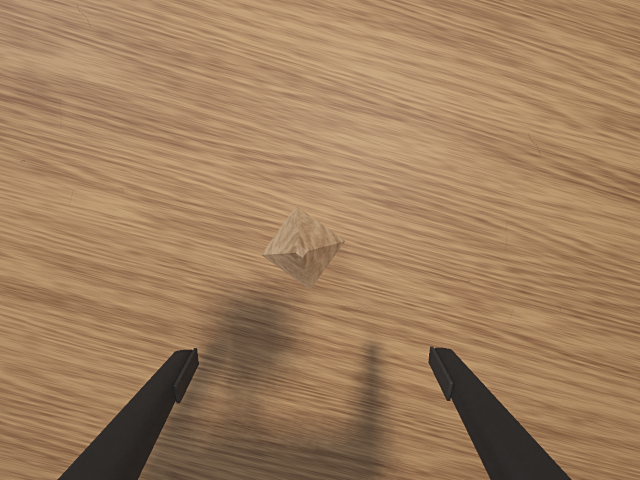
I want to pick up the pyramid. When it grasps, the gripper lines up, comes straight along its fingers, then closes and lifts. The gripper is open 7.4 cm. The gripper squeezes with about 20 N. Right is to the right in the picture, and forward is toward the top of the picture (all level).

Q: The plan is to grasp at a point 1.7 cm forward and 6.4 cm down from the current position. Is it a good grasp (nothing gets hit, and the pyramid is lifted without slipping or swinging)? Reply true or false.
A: false
